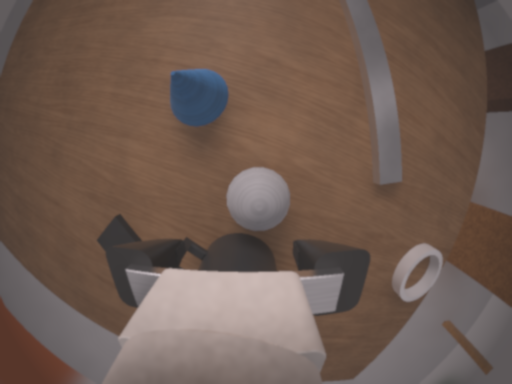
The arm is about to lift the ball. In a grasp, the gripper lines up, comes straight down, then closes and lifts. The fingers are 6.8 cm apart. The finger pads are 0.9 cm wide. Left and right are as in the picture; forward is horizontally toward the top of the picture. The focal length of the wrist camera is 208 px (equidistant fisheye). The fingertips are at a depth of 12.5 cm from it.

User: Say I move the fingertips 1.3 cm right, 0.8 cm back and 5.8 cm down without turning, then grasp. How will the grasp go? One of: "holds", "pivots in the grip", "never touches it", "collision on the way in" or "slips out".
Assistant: slips out
